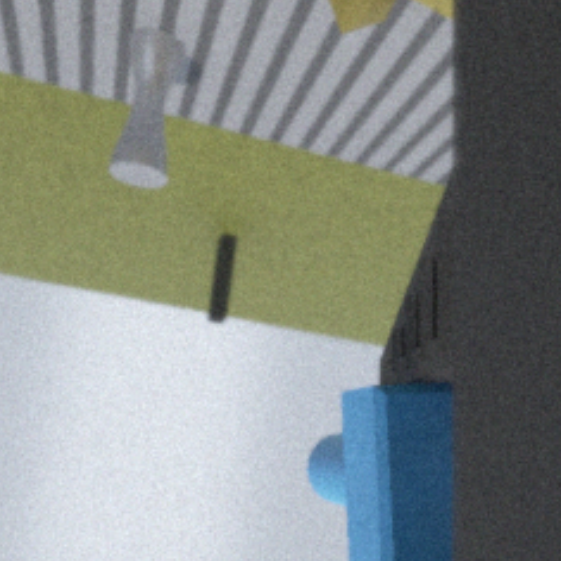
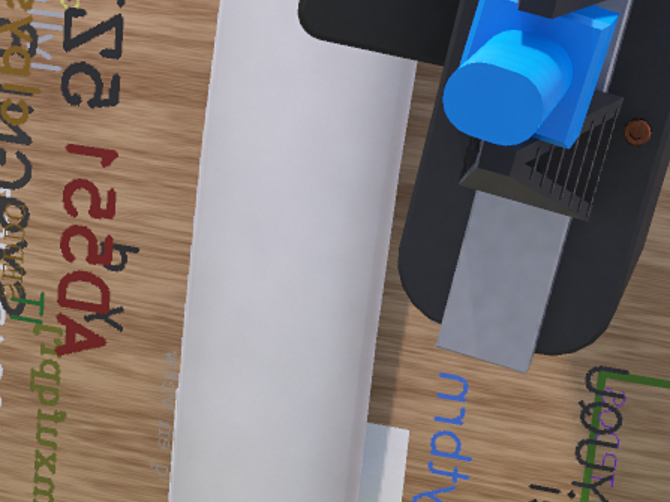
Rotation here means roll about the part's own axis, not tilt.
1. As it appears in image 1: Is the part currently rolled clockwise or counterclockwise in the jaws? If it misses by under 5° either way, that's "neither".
neither
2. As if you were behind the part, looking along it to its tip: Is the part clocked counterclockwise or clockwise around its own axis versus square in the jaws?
counterclockwise
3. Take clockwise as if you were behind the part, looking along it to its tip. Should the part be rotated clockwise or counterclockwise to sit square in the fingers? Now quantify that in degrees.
3° clockwise
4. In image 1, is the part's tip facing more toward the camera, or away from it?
away
